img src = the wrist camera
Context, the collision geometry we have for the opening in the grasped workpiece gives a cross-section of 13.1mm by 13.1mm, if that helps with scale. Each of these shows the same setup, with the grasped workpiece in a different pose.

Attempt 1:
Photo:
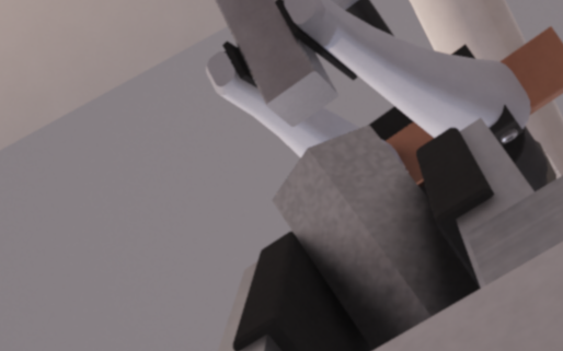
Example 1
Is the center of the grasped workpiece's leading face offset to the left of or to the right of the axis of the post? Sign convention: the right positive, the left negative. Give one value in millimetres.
-2.0
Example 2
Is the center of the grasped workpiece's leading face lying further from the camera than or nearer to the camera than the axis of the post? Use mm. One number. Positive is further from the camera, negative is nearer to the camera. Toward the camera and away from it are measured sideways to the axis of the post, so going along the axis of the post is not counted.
-9.8
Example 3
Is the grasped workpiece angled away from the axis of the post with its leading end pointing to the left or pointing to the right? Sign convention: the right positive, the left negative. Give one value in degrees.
-8
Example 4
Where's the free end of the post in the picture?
(303, 100)
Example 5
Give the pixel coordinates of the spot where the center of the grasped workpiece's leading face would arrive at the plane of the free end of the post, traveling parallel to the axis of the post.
(282, 79)
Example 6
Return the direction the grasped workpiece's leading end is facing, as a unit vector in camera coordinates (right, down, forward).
[-0.51, -0.74, 0.43]
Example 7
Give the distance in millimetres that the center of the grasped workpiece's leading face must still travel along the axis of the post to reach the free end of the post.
24.5 mm

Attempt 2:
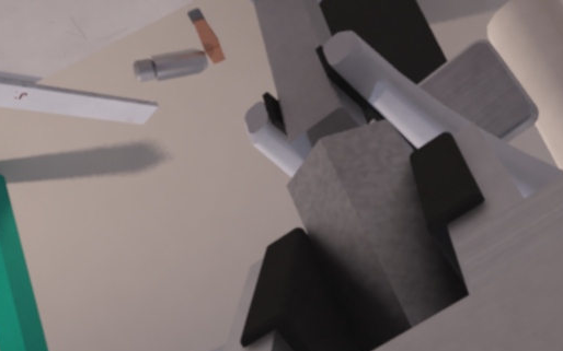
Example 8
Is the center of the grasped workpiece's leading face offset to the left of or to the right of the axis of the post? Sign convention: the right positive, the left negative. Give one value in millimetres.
1.7
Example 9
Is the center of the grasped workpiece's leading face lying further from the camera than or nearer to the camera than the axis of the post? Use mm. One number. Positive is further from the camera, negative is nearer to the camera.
0.8
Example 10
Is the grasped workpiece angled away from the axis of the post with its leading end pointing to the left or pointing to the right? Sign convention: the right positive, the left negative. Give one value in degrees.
-6
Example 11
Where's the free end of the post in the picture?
(333, 145)
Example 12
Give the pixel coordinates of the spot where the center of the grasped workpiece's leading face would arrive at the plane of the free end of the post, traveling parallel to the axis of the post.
(342, 145)
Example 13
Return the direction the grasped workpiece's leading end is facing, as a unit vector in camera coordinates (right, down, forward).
[-0.37, -0.81, 0.45]
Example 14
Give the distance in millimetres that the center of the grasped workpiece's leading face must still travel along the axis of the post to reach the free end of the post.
6.4 mm

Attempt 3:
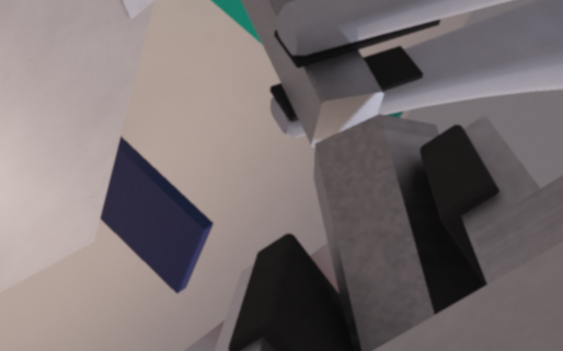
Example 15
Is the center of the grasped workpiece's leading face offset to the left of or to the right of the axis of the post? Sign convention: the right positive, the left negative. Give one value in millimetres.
1.5
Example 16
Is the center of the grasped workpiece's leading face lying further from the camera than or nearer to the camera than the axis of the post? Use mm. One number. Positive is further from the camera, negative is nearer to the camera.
0.9
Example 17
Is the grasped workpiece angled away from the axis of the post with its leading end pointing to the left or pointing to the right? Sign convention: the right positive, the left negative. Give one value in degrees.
12
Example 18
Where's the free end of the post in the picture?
(346, 120)
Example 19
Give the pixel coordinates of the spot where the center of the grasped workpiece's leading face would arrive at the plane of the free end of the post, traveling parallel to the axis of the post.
(355, 119)
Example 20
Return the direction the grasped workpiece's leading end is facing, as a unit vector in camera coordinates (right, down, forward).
[-0.20, -0.90, 0.38]
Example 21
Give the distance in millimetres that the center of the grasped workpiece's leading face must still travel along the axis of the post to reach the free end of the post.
8.3 mm

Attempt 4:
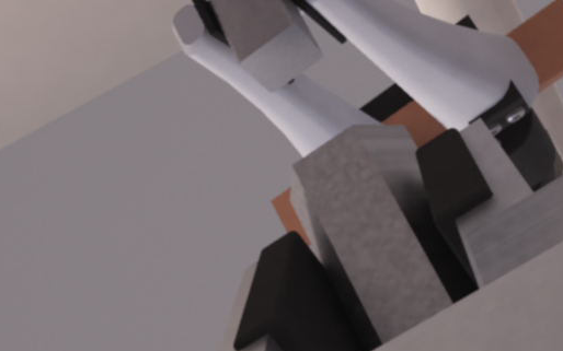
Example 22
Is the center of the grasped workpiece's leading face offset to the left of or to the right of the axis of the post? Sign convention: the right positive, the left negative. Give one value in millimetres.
1.5
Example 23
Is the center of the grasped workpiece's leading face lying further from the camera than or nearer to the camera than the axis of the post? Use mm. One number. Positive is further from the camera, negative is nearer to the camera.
8.5
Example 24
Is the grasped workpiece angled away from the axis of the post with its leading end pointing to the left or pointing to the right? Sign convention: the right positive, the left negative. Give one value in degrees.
-1
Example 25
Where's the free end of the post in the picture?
(282, 60)
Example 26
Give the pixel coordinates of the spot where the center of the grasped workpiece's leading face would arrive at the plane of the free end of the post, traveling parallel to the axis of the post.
(302, 80)
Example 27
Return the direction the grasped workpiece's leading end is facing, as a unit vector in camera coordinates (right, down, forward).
[-0.42, -0.84, 0.34]
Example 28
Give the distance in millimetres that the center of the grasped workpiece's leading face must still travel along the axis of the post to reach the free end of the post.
20.7 mm

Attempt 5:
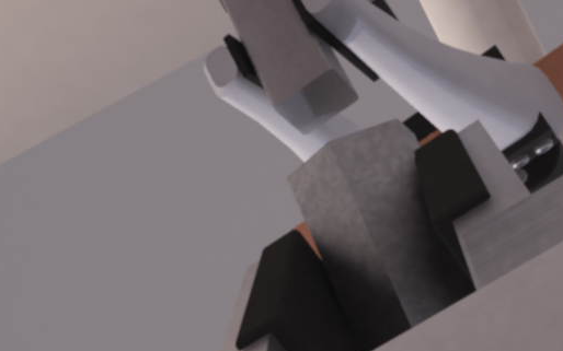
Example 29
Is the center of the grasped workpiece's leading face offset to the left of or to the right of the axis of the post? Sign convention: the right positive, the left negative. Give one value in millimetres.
1.0
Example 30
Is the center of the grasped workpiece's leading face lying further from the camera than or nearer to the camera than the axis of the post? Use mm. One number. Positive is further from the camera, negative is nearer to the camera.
4.6
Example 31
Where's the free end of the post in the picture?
(317, 103)
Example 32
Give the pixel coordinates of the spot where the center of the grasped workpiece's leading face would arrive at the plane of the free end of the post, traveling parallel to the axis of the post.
(329, 113)
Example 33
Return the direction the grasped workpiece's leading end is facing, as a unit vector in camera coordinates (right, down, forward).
[-0.39, -0.90, 0.18]
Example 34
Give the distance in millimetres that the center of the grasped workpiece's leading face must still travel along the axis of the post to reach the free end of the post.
10.0 mm

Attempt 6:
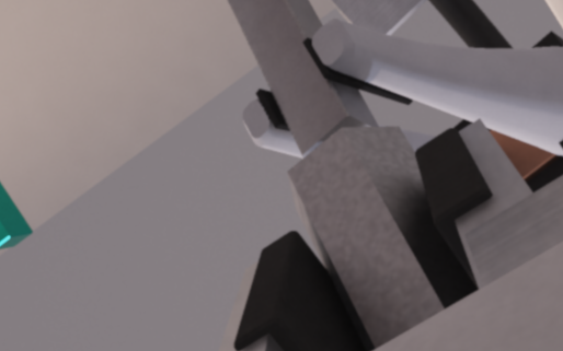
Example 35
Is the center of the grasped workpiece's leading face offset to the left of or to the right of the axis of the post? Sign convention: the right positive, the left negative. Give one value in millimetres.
-1.7
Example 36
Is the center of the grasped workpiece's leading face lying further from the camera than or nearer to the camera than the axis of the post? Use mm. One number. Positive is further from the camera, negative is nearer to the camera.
-3.6
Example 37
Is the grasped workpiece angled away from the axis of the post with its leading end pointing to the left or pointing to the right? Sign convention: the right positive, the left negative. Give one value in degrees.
-2
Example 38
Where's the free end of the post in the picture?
(343, 144)
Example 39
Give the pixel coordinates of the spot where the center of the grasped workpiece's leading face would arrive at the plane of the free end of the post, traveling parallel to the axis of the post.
(330, 139)
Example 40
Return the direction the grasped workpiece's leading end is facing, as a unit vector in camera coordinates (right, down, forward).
[-0.40, -0.80, 0.45]
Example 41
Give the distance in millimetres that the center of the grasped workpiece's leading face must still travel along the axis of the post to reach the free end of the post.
7.0 mm
